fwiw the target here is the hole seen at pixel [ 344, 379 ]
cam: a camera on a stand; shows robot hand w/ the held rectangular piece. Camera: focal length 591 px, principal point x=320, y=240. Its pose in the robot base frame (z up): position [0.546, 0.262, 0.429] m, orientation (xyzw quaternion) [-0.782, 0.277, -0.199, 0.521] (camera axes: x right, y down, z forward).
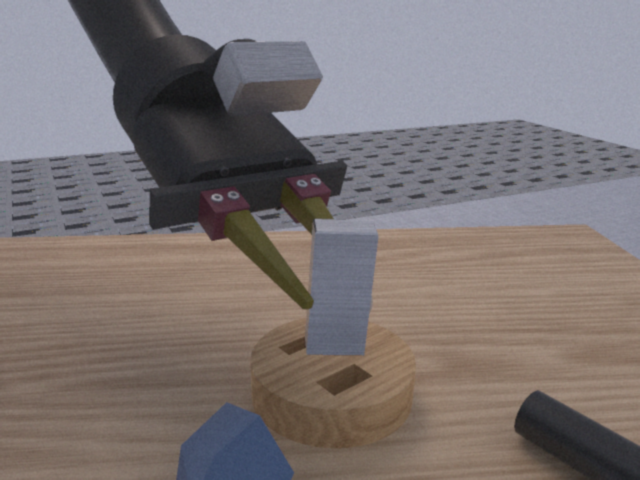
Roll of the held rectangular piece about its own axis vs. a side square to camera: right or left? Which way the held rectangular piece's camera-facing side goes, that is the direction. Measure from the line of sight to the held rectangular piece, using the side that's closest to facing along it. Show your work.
Across its tip, its midline runs from x=307, y=346 to x=360, y=347
Square to the camera, that would run from x=307, y=344 to x=360, y=349
So it's rolled about 9° right
Answer: Right
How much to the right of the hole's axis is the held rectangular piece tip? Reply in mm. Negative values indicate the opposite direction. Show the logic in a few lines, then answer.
Tip at x=333, y=347, hole at x=344, y=379
Gap along the axis ≈ 29.7 mm
Pushed straight in, it lands at x=331, y=403
Its miss has a component of 11.8 px left
Scale that way ≈ 2.14 px/mm
Offset = 11.8 / 2.14 = 5.5 mm
Answer: -5.5
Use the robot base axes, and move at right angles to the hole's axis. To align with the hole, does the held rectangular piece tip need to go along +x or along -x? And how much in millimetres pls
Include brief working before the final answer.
Move right ≈ 5.5 mm, along [0.73, -0.68, 0.00]
Move to the far side ≈ 19.1 mm, along [0.68, 0.73, 0.00]
x: 5.5 × 0.73 + 19.1 × 0.68 = 17.0 mm
Answer: 17.0 mm +x
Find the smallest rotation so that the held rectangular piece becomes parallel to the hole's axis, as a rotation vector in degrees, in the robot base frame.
[-4, 0, 0]
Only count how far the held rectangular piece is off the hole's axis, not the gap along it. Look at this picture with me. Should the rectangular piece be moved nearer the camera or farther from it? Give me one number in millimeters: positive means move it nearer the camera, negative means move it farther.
-19.1 mm
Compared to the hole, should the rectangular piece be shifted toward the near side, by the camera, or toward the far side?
Toward the far side, 19.1 mm.
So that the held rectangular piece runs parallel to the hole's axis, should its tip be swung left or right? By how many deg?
3° right
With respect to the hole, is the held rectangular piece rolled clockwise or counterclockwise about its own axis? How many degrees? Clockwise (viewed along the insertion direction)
36° clockwise
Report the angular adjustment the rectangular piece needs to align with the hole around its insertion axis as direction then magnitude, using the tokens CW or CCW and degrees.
CCW 36
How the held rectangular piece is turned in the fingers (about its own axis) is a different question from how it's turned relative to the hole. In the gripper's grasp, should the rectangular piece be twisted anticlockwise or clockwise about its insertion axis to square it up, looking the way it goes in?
Anticlockwise
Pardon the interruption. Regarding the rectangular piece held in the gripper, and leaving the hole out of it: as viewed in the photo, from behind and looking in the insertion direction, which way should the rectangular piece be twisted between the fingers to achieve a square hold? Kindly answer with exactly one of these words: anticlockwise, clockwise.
anticlockwise
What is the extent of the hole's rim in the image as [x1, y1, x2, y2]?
[315, 363, 373, 396]
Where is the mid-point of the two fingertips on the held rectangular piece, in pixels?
x=340, y=296
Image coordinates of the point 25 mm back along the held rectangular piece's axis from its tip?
x=338, y=297
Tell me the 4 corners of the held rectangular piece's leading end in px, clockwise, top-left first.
x=306, y=339, x=358, y=339, x=362, y=355, x=307, y=354
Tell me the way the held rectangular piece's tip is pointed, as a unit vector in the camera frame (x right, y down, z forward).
[-0.07, 0.90, 0.42]
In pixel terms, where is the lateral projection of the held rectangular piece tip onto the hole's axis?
x=347, y=325
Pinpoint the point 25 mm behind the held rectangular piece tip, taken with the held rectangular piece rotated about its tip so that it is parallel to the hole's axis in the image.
x=335, y=295
